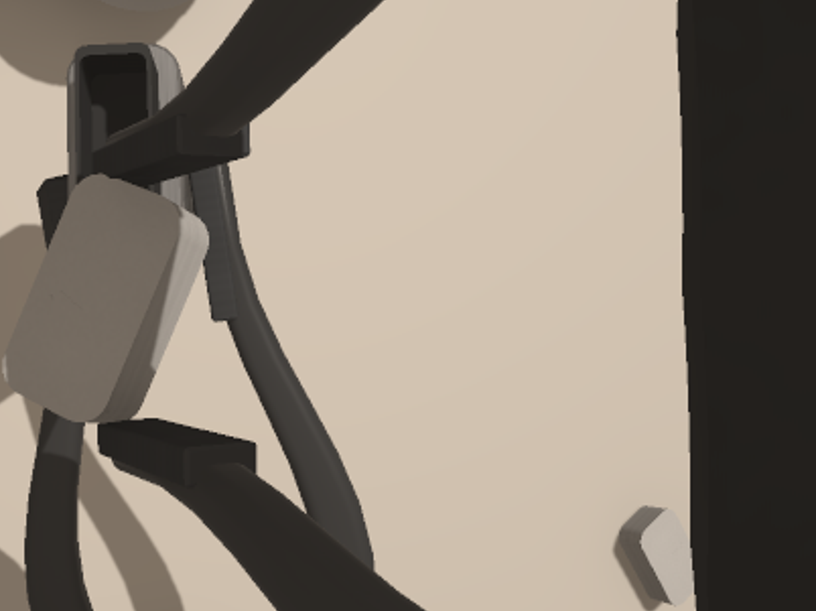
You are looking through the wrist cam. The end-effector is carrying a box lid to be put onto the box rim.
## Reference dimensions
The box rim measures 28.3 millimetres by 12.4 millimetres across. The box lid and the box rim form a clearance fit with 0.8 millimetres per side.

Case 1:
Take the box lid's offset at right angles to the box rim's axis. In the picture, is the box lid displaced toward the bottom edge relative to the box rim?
Yes

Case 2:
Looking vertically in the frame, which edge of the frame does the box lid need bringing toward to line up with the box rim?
The top edge

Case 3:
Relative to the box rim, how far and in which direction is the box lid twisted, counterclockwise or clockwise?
It's twisted 24° clockwise.

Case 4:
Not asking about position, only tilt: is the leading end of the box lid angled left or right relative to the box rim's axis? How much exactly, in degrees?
right, 16°

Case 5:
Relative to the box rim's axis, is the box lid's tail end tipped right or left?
left

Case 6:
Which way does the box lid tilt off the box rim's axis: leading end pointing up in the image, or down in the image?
down

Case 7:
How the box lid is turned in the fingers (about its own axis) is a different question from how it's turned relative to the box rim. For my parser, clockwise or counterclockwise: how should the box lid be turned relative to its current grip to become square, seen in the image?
counterclockwise

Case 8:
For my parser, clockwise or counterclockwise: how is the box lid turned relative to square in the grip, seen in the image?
clockwise

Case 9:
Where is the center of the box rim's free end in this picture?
(113, 130)

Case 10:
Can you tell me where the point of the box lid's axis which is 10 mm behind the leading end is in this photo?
(97, 299)

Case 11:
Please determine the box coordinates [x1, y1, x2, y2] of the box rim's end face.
[74, 42, 155, 220]

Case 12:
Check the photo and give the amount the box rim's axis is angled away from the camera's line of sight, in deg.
12°

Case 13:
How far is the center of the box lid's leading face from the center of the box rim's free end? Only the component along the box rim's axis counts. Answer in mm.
Unclear when looking along the axis: about 0 to 10 mm. A look from the side would settle it.

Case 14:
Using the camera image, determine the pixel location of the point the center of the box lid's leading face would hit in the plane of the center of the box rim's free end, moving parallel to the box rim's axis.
(127, 307)
